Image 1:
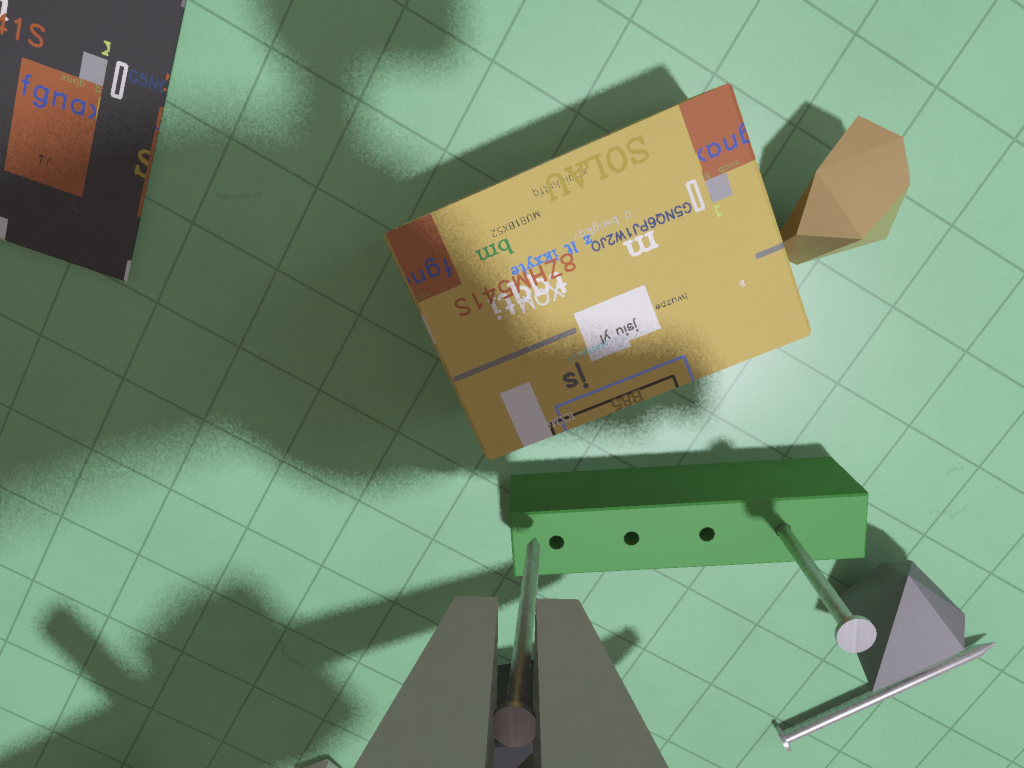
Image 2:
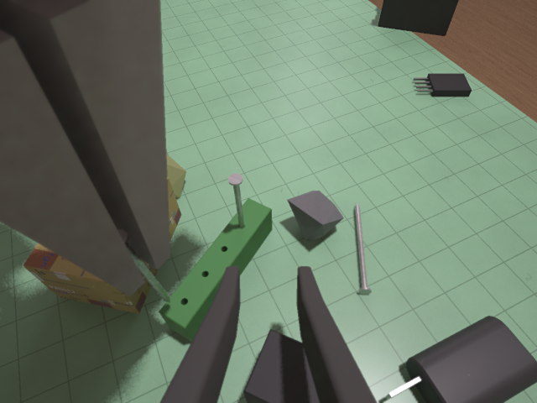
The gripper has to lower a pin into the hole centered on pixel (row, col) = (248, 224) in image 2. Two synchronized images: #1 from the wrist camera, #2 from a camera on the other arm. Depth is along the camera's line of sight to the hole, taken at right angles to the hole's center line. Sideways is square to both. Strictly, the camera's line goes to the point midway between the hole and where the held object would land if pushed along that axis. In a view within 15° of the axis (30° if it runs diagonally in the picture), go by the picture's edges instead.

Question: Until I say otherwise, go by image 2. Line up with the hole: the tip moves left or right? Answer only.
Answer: right
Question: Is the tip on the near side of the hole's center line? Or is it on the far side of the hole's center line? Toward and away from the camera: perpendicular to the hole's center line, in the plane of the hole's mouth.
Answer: near side
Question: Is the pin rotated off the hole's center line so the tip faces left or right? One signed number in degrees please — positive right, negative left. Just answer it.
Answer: +4
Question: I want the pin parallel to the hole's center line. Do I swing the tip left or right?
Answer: left
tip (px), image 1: (534, 538)
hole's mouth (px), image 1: (706, 534)
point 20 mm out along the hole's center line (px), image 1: (731, 584)
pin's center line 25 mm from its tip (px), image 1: (527, 602)
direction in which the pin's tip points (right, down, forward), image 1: [0.08, -0.25, 0.97]
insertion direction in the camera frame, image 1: [0.02, -0.28, 0.96]
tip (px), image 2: (169, 302)
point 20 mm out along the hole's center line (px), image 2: (219, 226)
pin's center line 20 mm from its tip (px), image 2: (155, 283)
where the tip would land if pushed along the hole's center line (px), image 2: (172, 305)
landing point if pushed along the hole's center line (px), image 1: (534, 528)
